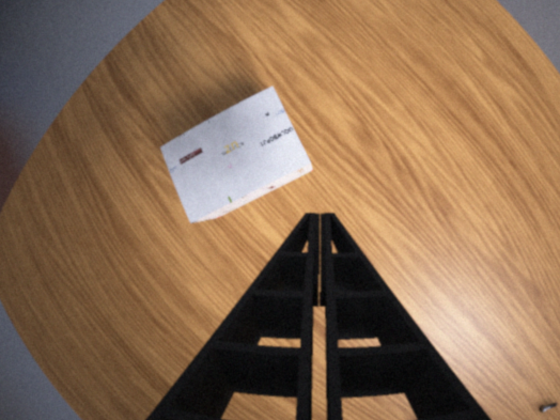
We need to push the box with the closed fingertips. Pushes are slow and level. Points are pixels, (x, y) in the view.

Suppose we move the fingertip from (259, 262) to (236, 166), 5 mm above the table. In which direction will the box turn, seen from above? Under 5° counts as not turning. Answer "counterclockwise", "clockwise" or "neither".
clockwise
